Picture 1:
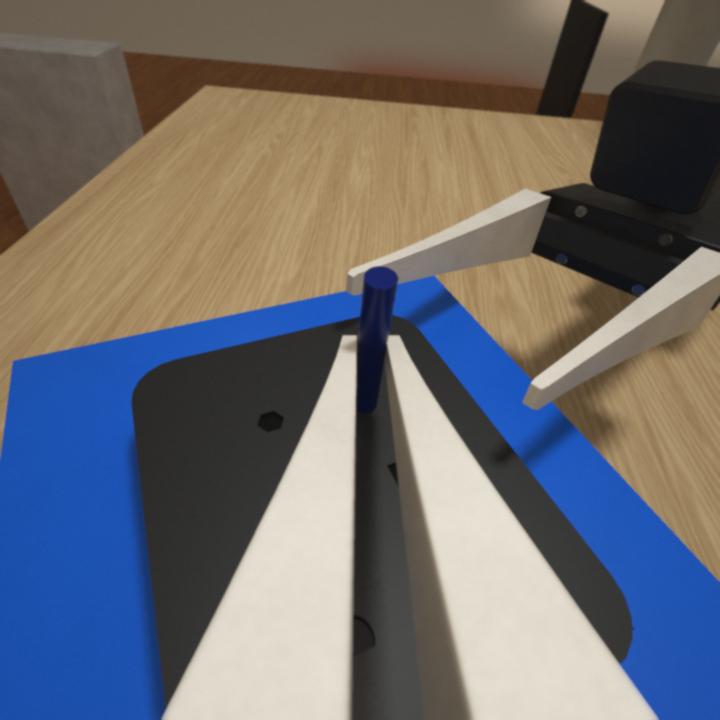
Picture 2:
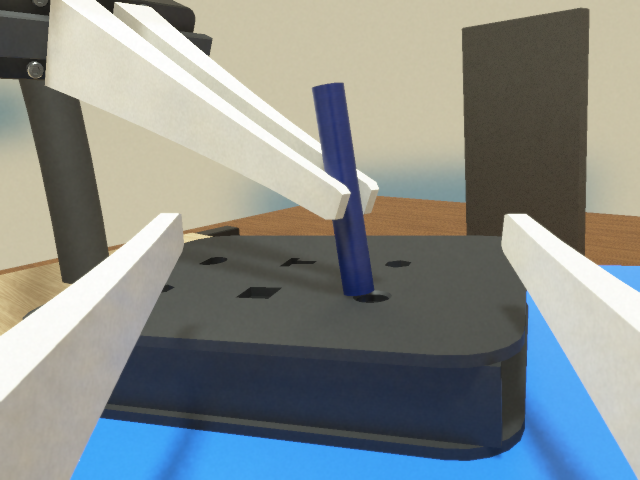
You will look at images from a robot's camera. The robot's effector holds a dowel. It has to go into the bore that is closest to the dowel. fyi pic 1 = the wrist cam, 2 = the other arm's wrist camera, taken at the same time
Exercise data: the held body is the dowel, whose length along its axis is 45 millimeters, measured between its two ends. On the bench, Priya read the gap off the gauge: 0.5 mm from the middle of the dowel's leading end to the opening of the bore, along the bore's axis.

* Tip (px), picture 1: x=364, y=402
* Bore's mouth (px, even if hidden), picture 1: x=363, y=394
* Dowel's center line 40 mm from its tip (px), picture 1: x=378, y=294
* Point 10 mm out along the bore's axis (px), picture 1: x=366, y=369
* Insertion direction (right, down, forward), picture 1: [-0.06, 0.72, 0.69]
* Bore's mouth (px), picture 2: x=372, y=296
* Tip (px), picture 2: x=359, y=291
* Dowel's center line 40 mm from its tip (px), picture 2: x=331, y=108
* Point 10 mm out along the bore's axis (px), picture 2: x=369, y=251
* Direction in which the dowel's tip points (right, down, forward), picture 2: [0.16, 0.98, 0.14]
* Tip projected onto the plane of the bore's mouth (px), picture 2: x=359, y=294
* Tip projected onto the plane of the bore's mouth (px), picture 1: x=364, y=404
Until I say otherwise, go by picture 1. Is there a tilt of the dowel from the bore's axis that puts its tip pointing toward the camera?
No
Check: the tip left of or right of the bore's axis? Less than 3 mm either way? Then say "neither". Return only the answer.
neither
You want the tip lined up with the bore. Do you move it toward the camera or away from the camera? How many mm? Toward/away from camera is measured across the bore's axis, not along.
Away, 3.5 mm
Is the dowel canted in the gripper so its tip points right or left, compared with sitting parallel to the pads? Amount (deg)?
Left, 4 degrees
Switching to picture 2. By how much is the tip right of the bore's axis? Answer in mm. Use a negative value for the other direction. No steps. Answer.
-2.8
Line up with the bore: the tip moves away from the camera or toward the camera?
Toward
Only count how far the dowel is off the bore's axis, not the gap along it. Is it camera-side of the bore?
No.
